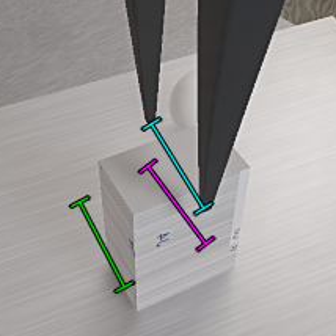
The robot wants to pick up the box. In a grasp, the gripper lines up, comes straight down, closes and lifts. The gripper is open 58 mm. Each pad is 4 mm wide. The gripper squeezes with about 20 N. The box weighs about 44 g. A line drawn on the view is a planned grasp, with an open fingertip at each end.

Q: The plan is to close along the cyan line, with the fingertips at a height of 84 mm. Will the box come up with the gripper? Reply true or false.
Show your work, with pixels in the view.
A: Open fingertips: (151, 124) and (203, 208)
Way in: clear.
Between the pads: nothing. They close 4 mm short of it.
Answer: false
